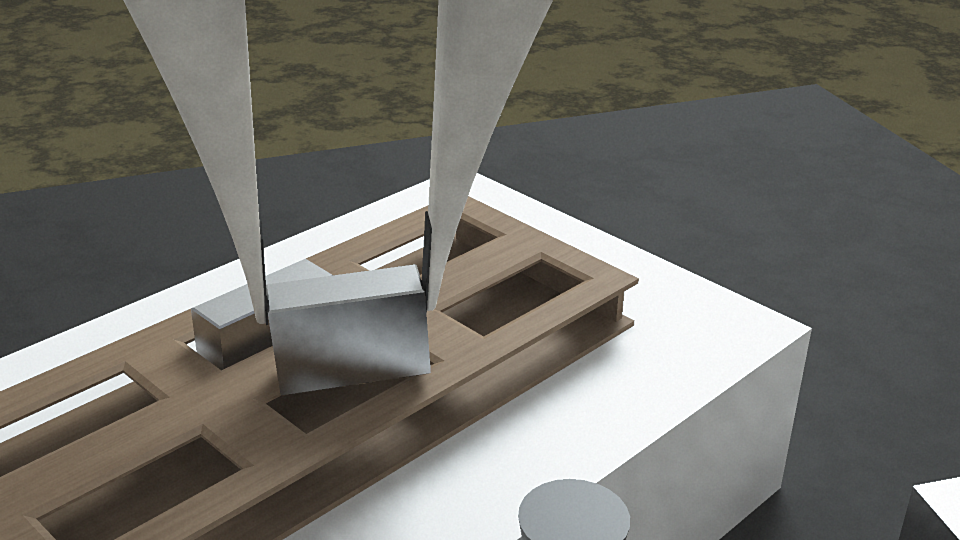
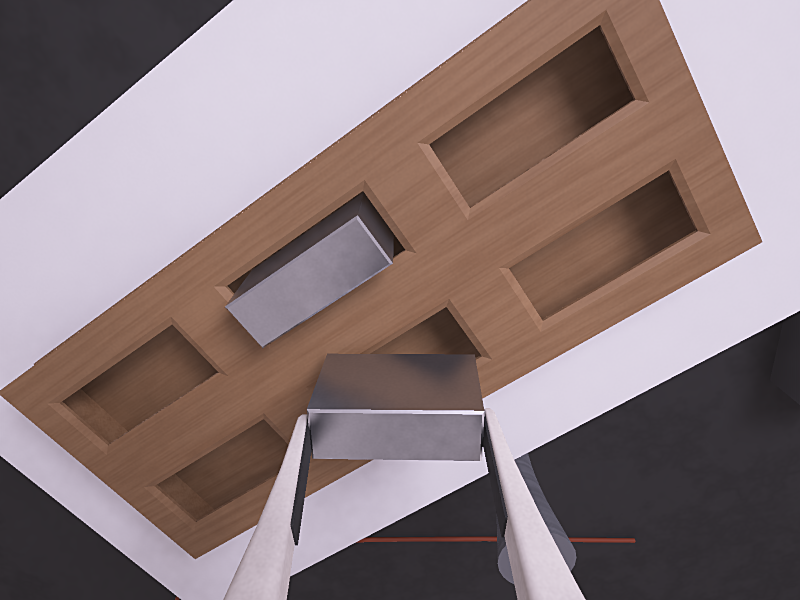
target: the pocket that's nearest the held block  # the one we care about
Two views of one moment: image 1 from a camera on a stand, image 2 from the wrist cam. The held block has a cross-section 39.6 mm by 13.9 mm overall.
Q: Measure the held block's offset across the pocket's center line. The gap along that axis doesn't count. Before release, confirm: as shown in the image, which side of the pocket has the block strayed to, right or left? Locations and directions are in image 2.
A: Right
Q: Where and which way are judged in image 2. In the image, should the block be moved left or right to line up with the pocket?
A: Left
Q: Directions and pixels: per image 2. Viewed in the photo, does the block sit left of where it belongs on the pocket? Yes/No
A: No
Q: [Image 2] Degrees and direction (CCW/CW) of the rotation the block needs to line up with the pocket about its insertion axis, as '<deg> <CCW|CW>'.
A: 33 CCW
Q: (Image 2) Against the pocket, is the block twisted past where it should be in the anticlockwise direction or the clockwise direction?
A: clockwise
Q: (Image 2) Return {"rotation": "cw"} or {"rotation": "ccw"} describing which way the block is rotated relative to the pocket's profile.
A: {"rotation": "cw"}
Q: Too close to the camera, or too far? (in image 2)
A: Too close.
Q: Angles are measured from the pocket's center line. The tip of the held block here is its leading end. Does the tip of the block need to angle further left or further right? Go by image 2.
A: Further left
